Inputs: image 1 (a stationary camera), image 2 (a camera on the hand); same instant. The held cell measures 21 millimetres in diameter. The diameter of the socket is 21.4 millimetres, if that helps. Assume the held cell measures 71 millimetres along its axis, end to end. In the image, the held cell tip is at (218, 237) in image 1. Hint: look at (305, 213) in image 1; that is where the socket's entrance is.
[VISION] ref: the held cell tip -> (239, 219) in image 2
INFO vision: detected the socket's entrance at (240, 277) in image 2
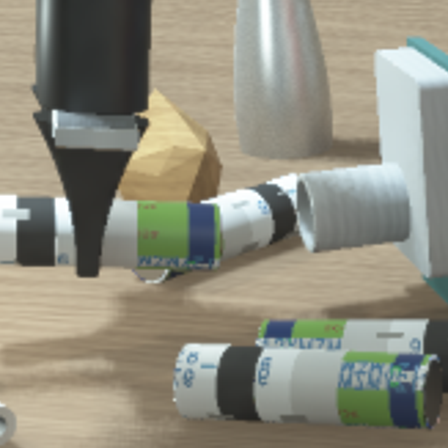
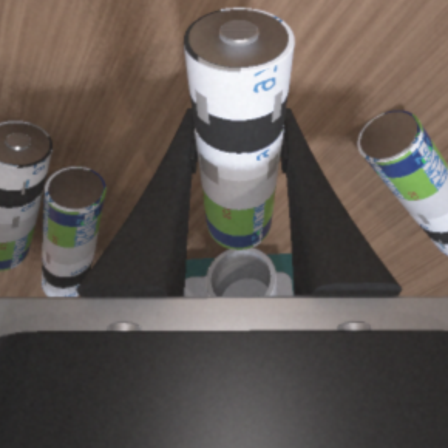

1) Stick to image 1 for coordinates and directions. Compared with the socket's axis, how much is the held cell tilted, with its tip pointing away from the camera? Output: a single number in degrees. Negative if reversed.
-4

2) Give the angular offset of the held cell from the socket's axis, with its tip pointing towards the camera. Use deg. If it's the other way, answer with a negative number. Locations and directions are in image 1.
4

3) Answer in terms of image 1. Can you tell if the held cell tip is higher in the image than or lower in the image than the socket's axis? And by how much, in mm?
4.1 mm lower

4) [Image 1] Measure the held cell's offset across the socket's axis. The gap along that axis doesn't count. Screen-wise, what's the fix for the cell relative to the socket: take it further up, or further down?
Take it further up on the screen.

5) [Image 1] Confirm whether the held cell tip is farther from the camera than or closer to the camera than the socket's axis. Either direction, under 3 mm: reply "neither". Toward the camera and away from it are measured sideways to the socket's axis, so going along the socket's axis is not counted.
Farther

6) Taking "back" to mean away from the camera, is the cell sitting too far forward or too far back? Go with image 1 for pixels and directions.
too far back

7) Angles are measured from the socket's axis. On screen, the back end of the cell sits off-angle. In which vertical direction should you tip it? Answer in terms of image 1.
Down

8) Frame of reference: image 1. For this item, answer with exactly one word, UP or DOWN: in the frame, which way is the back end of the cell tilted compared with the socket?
UP
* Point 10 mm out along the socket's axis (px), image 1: (272, 217)
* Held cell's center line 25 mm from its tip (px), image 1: (132, 234)
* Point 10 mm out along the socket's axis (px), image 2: (237, 262)
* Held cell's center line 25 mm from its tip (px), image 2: (239, 174)
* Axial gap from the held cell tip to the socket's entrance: 26.6 mm
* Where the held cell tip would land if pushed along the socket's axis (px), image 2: (247, 263)
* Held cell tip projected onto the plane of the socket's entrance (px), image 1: (304, 226)

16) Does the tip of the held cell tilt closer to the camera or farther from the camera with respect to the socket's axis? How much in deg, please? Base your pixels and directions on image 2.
9 deg farther

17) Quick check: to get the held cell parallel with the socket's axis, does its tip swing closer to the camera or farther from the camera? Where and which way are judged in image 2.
Closer

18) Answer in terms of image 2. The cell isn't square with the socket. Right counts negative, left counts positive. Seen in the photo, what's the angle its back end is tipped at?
-5°
